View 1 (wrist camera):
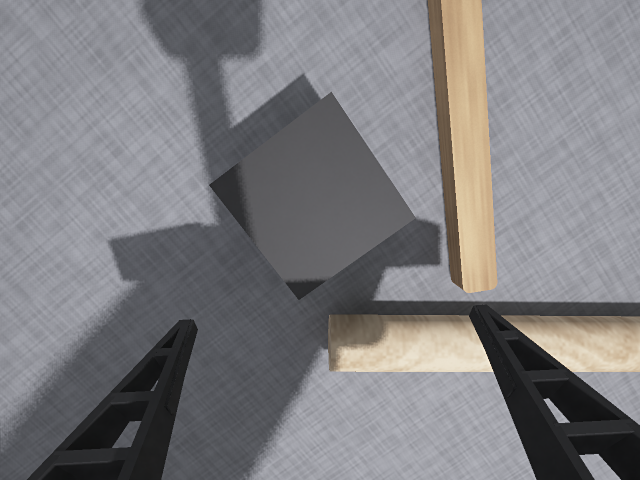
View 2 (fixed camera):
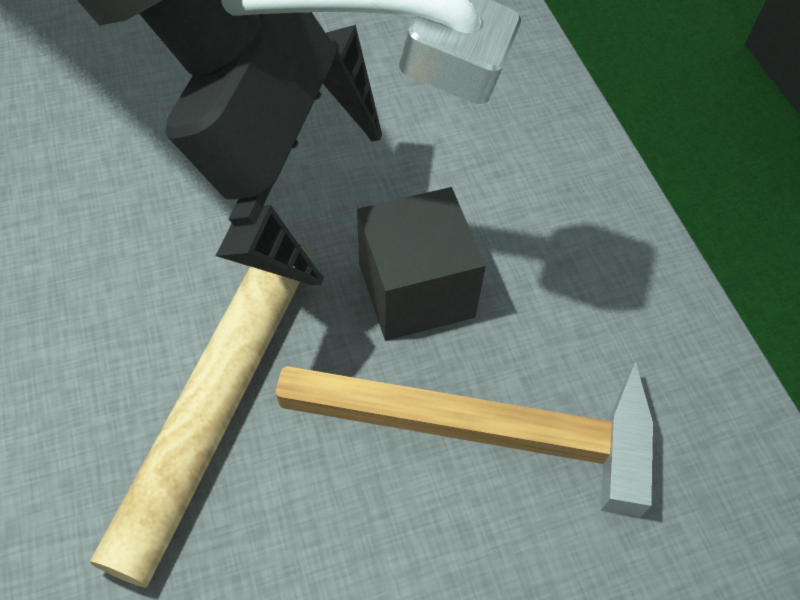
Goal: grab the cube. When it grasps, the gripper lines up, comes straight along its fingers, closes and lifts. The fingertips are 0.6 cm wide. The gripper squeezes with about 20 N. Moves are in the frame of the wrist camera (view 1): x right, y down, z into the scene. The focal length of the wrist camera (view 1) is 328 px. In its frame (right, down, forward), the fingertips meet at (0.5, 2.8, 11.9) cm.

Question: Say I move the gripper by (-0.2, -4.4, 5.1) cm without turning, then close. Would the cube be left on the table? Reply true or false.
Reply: false

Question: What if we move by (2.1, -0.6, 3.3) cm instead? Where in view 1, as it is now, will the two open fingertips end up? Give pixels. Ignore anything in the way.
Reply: (268, 292) and (482, 282)

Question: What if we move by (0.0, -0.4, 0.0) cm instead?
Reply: (195, 312) and (470, 299)
